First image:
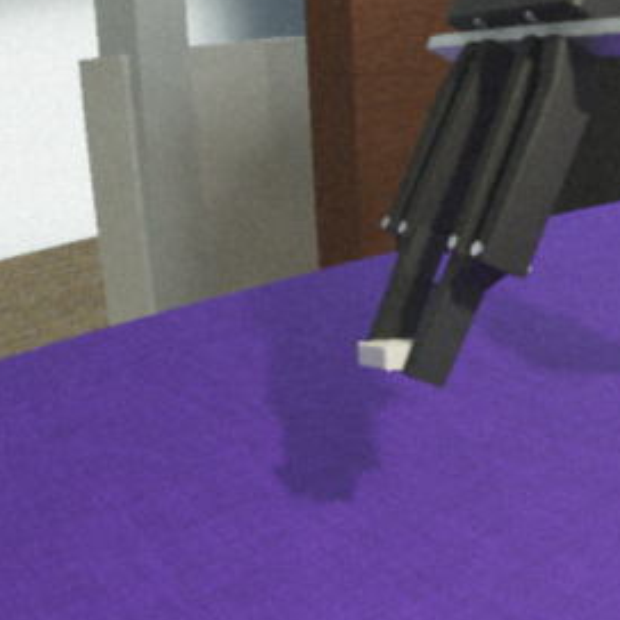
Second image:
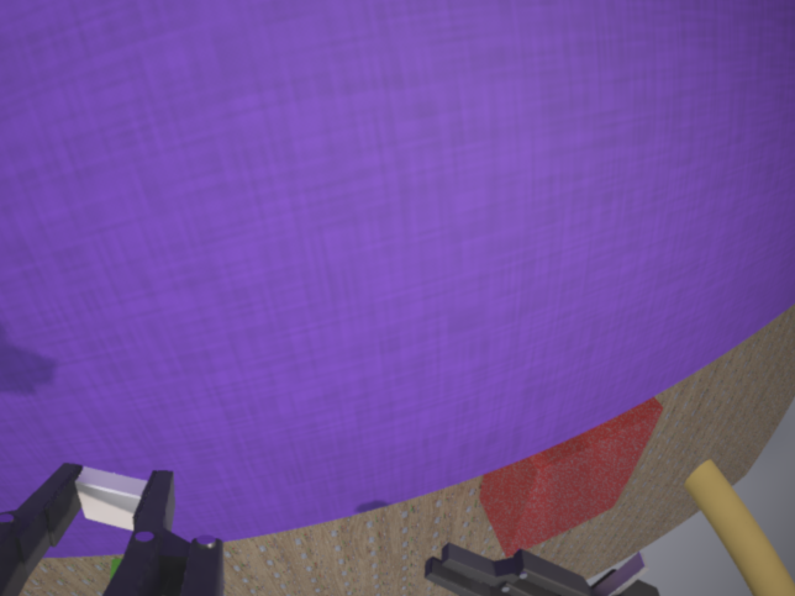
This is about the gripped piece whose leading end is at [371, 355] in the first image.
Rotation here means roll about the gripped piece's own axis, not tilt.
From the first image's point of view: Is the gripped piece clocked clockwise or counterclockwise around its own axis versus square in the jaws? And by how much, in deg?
11° counterclockwise
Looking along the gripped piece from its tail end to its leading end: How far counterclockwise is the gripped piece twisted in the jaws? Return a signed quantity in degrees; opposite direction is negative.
-11
